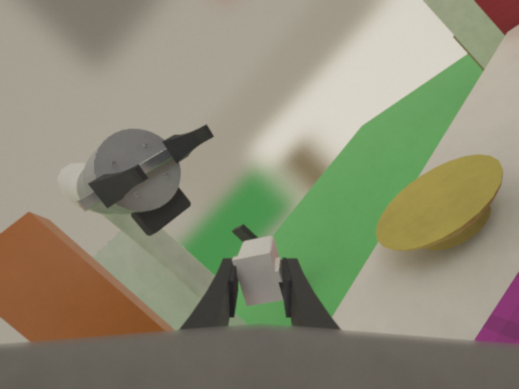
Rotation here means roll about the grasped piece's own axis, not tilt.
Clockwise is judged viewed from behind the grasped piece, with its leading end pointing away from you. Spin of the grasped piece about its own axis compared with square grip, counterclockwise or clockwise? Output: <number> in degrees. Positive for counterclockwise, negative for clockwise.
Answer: +15
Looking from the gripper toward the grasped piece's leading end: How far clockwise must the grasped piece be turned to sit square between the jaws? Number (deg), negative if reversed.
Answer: +15
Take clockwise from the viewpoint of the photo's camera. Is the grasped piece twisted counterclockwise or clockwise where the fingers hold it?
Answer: counterclockwise
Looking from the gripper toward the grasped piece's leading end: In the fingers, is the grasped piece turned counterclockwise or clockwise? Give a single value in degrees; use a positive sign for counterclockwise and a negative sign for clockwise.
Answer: +15
